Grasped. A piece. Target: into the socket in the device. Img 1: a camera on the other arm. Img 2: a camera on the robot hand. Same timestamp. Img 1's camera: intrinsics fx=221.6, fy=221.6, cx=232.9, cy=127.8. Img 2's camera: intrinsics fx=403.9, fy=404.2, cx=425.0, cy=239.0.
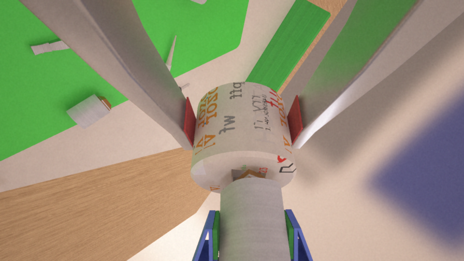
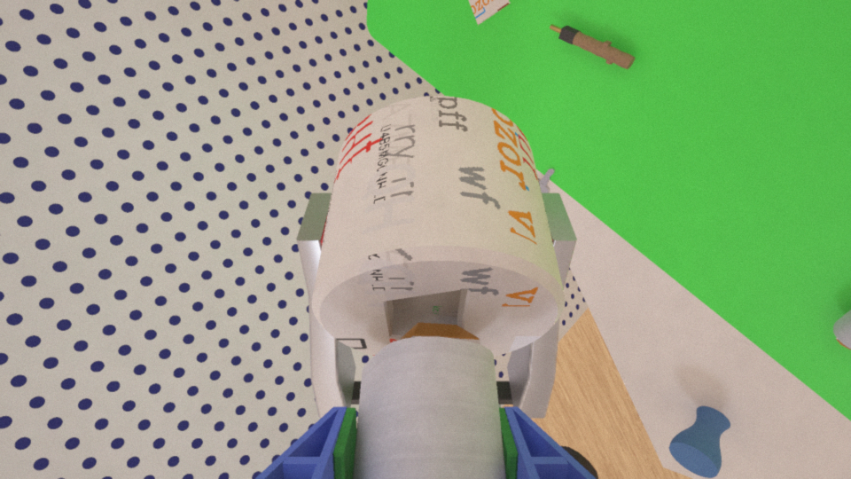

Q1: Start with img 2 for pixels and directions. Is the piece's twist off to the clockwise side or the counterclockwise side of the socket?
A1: clockwise
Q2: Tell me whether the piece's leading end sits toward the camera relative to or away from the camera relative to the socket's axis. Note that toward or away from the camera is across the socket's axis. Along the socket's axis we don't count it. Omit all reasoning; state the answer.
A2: Away
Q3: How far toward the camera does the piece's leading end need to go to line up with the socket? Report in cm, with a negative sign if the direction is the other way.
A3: +0.73
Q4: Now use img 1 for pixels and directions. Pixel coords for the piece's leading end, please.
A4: (248, 175)
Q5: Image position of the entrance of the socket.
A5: (248, 180)
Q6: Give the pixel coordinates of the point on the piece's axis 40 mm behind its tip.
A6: (252, 256)
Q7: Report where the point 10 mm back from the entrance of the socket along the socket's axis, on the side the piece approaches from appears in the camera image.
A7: (248, 197)
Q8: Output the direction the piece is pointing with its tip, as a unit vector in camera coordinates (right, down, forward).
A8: [-0.01, -0.82, 0.57]
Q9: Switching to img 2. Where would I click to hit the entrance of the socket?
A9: (425, 321)
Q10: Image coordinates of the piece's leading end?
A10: (425, 333)
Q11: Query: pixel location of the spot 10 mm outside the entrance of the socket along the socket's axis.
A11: (425, 360)
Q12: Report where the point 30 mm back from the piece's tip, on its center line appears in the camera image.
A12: (425, 463)
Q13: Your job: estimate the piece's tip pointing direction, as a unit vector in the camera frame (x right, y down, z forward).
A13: [0.00, -0.81, 0.59]
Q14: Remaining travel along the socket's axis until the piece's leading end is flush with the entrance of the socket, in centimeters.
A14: 0.02 cm
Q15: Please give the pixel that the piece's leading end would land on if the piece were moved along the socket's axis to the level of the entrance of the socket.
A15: (425, 332)
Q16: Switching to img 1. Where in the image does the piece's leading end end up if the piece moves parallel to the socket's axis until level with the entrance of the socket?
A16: (248, 175)
